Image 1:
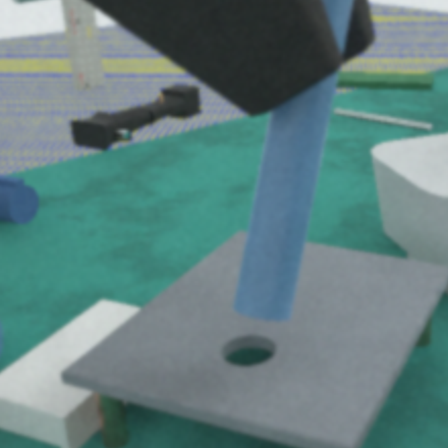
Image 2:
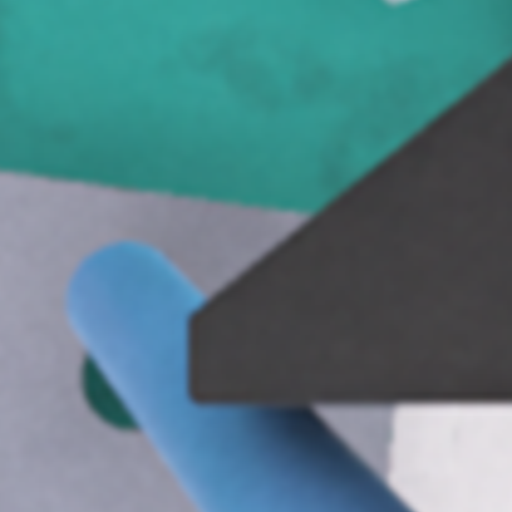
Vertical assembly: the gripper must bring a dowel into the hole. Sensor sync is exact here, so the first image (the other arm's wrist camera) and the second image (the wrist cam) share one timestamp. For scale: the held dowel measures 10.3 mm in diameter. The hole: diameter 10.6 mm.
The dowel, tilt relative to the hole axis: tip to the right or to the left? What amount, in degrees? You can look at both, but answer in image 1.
14° left
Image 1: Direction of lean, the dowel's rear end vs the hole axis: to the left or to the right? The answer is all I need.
right
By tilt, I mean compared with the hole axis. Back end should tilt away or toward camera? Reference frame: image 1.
toward
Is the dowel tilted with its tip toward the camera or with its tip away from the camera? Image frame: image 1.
It's tilted 17° with its tip toward the camera.
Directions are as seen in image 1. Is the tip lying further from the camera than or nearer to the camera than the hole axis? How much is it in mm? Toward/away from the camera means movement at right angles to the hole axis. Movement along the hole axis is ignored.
8.7 mm nearer
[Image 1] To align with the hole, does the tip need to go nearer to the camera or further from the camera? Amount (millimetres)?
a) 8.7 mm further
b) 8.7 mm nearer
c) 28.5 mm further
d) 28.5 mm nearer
a
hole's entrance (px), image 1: (248, 350)
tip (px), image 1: (261, 312)
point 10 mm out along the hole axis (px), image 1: (246, 305)
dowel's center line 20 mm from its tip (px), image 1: (283, 201)
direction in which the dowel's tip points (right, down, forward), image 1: [-0.19, 0.98, 0.05]
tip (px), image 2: (122, 297)
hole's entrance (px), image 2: (131, 377)
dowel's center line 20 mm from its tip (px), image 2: (186, 374)
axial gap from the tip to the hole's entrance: 13.3 mm
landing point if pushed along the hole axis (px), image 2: (72, 307)
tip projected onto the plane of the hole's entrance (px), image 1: (265, 375)
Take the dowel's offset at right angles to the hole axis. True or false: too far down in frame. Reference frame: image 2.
False
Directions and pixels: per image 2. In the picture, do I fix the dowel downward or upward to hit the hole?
Fix it downward in the picture.
